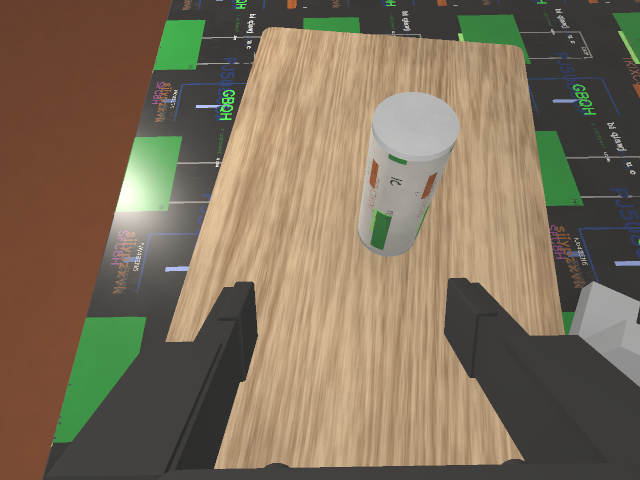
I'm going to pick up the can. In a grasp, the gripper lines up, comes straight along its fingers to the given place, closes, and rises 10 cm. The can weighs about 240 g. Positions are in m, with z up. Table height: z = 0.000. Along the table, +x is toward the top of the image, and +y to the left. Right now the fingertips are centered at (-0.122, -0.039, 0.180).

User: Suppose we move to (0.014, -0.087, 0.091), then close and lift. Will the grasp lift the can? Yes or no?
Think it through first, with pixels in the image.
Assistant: Open fingertips: (356, 166) and (452, 164)
Their height above the table: 0.091 m
Way in: clear.
The fingers overlap it by 0.048 m from their tips.
Width at the pads: 0.052 m
Once gripped, the pads press on it head-on.
Weight: about 240 g
Center of mass: (398, 186)
The pads can hold that.
Answer: Yes
